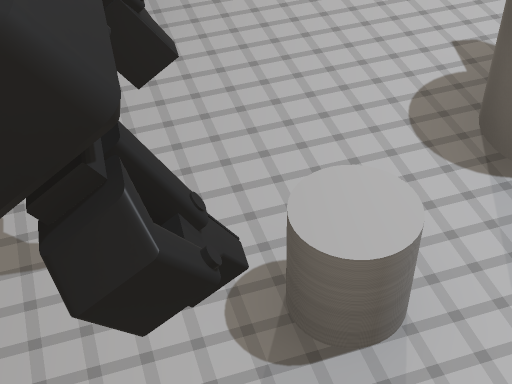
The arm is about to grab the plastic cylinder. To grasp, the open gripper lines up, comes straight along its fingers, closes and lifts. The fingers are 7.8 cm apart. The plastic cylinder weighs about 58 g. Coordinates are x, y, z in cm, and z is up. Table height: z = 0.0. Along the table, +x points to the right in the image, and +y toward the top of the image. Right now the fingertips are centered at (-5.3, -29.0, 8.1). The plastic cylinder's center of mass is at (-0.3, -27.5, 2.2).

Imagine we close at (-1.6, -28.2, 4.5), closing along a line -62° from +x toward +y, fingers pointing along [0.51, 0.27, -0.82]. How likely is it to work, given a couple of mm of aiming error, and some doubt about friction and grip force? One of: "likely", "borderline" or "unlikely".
unlikely
